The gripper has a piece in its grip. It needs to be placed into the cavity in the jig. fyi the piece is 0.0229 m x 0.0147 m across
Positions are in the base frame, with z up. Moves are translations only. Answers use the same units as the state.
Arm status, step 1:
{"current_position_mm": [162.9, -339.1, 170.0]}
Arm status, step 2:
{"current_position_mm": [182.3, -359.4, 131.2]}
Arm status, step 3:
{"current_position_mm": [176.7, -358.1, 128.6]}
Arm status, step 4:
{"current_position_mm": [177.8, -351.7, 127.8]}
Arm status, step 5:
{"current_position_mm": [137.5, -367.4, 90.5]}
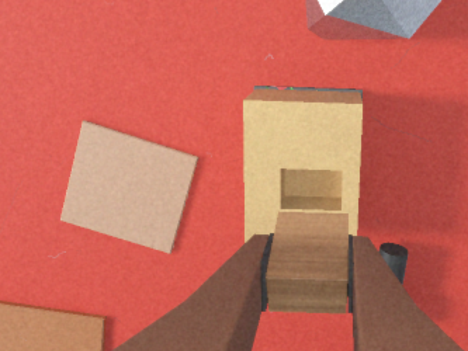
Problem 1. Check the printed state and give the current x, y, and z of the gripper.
[137.5, -367.4, 90.5]

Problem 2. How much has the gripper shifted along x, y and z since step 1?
[-25.4, -28.3, -79.5]
